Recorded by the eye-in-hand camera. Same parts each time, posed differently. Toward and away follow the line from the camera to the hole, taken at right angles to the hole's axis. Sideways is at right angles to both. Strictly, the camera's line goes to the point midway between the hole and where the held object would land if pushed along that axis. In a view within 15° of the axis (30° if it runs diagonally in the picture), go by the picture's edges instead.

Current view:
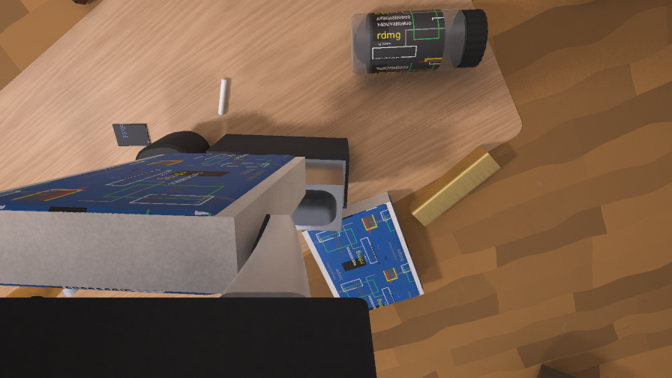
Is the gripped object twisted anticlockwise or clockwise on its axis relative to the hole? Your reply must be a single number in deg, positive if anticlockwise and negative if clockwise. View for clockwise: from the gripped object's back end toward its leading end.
+2
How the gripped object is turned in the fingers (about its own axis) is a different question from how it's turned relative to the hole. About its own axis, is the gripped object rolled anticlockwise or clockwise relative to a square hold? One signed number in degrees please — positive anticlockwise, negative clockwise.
0
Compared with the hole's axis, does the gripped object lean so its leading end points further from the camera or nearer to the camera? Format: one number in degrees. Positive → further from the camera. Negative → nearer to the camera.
+7
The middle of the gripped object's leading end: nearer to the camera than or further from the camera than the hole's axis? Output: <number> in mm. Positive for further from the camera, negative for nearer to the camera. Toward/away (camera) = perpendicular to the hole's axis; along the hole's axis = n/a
-12.7
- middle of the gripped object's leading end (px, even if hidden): (232, 174)
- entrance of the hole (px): (268, 206)
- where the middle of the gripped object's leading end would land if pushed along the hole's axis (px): (237, 167)

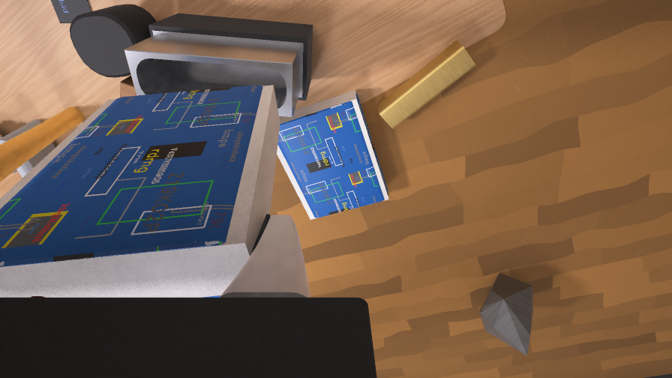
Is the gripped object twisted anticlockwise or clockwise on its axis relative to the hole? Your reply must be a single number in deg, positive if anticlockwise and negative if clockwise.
+8
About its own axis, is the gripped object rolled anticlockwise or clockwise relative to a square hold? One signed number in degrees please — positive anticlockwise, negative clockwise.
+4
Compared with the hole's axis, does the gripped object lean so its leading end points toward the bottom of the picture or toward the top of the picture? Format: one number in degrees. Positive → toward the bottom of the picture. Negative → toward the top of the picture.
-3
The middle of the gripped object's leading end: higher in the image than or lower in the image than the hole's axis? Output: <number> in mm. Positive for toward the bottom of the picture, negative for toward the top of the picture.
+3.6
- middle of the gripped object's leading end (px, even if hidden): (196, 111)
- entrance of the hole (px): (212, 85)
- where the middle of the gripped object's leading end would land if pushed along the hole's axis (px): (214, 92)

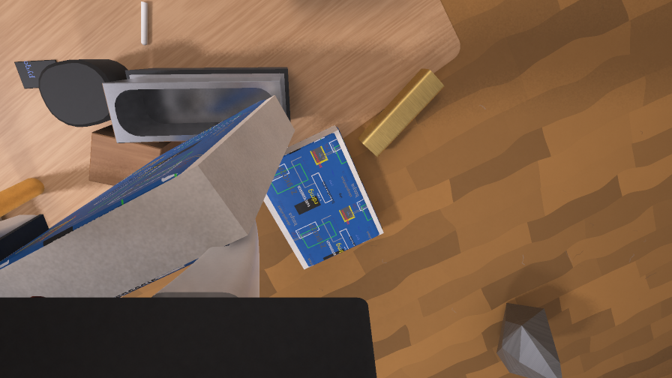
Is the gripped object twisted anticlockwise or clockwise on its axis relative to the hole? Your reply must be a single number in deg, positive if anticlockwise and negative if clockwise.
+27
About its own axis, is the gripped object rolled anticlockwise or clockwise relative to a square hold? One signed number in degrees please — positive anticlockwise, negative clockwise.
+27
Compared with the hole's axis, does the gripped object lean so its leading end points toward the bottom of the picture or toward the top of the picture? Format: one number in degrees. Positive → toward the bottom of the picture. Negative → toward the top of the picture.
-3
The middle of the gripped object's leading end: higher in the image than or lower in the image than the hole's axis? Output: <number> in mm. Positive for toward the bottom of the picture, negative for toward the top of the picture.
+16.3
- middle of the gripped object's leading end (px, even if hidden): (220, 147)
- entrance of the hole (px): (198, 112)
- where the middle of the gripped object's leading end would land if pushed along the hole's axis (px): (223, 142)

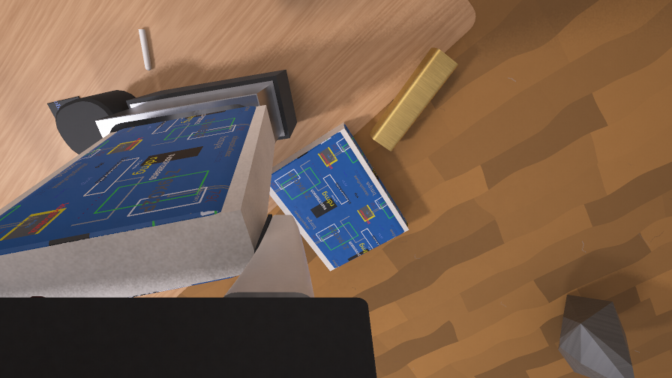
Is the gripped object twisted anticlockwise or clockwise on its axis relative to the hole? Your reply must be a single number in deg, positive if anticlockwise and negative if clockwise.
0
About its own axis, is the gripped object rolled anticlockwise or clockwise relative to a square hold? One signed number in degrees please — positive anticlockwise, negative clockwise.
+8
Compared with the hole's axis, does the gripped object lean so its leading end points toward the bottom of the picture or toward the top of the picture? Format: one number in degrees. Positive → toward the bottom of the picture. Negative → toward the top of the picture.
-4
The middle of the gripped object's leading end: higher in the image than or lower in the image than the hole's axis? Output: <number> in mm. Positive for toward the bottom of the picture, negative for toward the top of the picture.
-1.4
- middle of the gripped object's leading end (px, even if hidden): (194, 137)
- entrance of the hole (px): (184, 136)
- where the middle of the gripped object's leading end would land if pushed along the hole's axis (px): (200, 133)
